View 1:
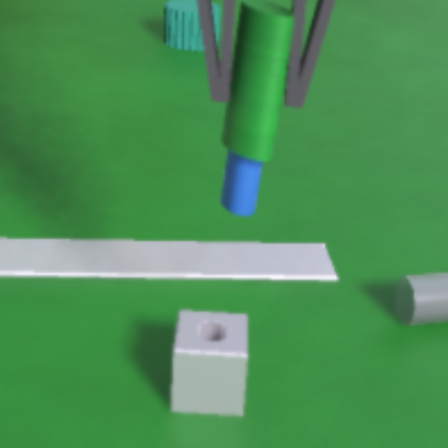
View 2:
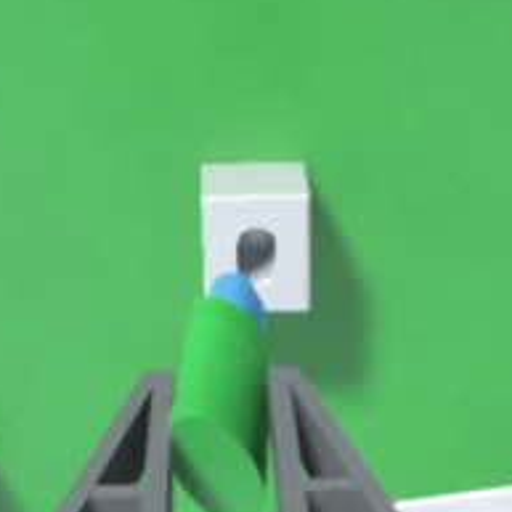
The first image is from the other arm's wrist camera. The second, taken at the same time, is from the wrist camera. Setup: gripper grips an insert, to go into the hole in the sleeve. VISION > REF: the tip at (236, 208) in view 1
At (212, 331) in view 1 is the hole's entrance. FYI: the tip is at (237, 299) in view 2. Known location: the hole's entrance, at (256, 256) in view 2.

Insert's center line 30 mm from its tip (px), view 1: (264, 29)
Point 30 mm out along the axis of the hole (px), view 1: (221, 180)
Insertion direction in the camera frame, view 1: [-0.08, 0.84, 0.54]
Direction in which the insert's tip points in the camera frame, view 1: [-0.16, 0.87, 0.47]
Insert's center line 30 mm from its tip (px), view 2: (218, 451)
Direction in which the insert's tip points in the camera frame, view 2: [0.01, -0.52, 0.85]
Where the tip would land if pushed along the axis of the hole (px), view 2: (232, 213)
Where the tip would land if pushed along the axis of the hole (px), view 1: (227, 347)
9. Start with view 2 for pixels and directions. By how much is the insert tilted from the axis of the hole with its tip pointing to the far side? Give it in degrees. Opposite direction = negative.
-3.6
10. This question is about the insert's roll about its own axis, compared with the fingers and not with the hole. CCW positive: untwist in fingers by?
-28.4°
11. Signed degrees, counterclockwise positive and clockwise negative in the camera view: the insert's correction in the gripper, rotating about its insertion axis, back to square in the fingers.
-28.4°
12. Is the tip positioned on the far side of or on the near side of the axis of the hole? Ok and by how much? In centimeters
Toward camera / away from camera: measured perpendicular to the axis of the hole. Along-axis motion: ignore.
Near side, 0.60 cm
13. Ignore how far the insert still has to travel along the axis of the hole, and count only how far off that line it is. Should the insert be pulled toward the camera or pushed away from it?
pushed
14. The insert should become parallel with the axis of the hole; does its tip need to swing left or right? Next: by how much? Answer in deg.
Left, 5.0°
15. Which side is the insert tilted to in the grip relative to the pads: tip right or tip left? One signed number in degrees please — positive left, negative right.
-4.7
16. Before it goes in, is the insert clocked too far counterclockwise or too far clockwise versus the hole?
counterclockwise
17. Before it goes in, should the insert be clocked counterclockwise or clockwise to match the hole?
clockwise
